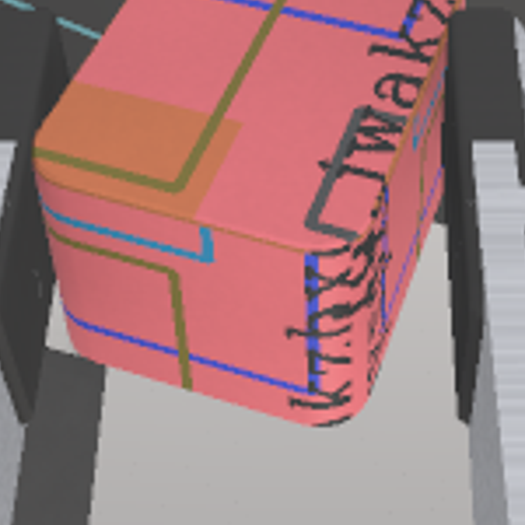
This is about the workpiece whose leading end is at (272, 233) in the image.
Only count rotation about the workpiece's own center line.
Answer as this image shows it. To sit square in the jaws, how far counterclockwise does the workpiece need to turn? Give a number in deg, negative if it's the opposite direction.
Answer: 18.4
